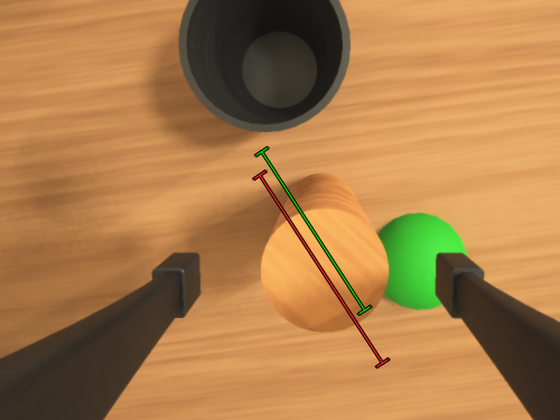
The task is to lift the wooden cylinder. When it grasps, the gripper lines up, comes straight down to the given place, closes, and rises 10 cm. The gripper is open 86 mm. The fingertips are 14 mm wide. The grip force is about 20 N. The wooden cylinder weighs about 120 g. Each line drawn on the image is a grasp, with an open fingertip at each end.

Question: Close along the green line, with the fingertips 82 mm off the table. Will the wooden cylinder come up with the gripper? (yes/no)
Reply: yes
